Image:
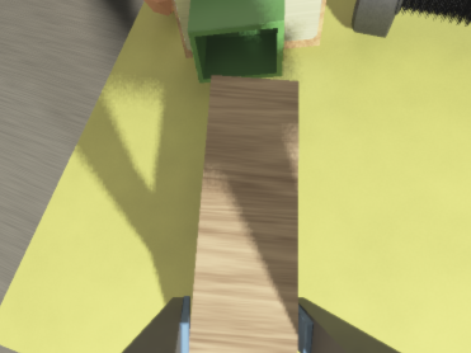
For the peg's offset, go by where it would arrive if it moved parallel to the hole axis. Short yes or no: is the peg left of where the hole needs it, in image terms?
No
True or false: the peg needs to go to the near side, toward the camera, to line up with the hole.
False
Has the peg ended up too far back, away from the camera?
No
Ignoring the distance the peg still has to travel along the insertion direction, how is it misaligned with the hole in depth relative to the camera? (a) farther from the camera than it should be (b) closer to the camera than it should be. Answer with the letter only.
b
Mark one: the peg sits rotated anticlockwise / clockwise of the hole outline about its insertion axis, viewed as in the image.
clockwise
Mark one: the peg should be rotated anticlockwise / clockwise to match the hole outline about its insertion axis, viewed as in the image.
anticlockwise
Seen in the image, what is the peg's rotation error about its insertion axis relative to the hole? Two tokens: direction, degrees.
clockwise 11
